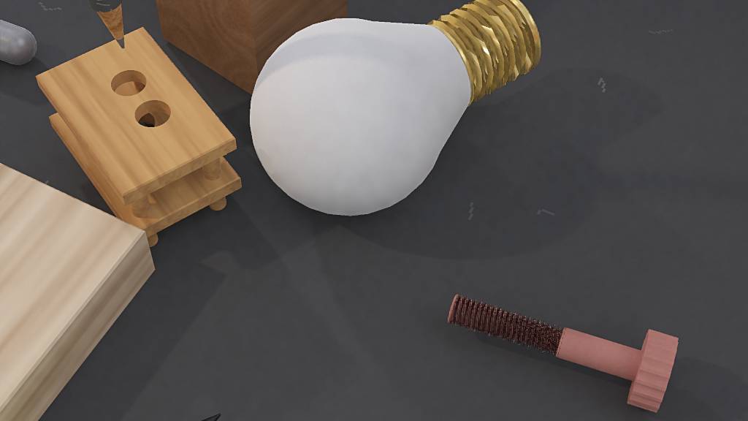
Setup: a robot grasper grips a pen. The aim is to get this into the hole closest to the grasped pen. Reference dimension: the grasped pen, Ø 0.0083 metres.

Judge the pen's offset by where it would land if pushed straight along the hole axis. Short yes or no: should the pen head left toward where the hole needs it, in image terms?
Yes

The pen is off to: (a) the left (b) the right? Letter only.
b

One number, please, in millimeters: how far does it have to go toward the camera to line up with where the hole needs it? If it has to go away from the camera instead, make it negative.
-2.5 mm

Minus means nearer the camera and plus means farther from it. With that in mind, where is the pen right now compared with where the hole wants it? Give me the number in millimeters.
-2.5 mm

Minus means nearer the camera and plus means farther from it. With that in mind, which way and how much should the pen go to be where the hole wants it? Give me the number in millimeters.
+2.5 mm

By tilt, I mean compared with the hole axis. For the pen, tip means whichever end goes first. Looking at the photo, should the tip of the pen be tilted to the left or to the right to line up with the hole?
To the left.

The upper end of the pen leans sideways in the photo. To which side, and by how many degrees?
Left, 5°
